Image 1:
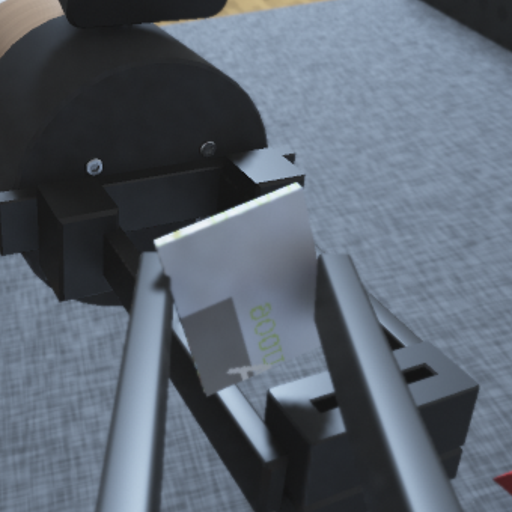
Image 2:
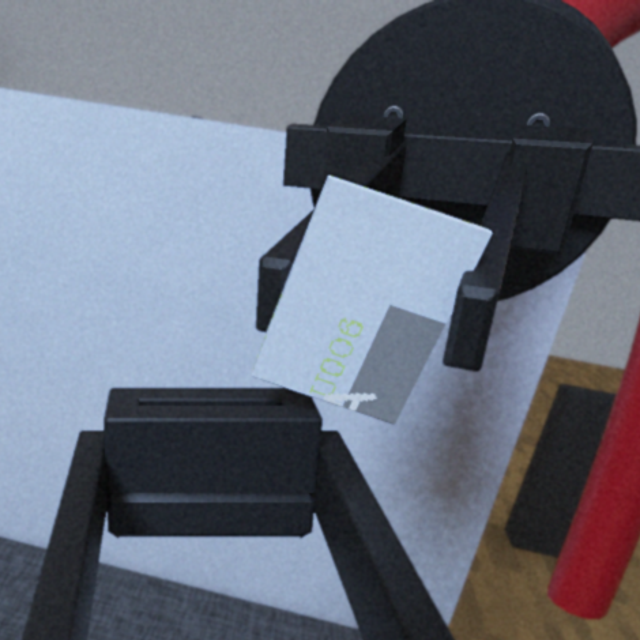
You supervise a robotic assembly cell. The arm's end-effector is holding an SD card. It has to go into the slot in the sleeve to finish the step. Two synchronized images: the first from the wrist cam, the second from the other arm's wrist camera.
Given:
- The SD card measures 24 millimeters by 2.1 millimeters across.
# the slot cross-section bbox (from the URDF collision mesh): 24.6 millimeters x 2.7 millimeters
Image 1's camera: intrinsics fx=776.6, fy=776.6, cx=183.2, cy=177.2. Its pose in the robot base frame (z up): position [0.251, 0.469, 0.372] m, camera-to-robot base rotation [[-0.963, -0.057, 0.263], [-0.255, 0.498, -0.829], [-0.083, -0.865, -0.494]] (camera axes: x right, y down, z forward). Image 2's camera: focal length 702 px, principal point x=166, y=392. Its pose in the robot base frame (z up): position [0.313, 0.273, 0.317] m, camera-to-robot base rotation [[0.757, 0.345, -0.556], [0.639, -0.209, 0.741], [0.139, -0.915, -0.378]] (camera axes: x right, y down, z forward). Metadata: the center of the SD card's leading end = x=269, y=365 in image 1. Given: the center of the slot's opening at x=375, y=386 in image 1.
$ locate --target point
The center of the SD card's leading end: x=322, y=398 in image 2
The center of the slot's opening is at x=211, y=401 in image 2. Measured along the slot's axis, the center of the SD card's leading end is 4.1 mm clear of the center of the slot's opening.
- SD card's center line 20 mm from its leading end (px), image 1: x=244, y=274
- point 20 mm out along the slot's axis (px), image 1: x=393, y=291
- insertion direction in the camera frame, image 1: [-0.04, 0.90, 0.44]
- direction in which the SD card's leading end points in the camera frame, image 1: [0.25, 0.83, 0.49]
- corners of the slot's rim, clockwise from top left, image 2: x=139, y=398, x=281, y=398, x=283, y=405, x=139, y=405
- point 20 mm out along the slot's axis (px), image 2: x=214, y=288
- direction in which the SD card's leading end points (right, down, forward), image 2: [-0.29, 0.86, 0.42]
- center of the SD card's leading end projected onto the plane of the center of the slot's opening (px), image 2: x=320, y=421
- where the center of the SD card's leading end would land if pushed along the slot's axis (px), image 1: x=267, y=383
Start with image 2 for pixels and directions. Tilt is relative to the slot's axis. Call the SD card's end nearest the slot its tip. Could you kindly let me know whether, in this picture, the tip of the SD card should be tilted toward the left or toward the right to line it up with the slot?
The tip should be tilted toward the right.
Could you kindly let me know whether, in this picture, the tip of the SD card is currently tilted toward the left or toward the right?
The tip is tilted toward the left.
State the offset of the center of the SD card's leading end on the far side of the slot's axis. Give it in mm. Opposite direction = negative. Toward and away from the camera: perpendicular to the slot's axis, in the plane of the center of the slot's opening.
-5.3
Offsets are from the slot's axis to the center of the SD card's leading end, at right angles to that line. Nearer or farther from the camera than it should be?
nearer
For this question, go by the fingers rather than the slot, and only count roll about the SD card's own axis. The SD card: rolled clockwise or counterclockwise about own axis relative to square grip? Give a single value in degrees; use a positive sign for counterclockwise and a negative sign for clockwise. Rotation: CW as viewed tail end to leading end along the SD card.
20
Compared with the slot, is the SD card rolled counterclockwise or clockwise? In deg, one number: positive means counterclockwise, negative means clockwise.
-7
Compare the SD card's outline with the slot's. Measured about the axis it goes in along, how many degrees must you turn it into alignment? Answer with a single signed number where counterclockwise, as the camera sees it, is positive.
+7 degrees
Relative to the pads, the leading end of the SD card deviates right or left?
left
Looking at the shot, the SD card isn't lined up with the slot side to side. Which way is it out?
Right
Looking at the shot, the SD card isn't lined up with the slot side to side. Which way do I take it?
Left
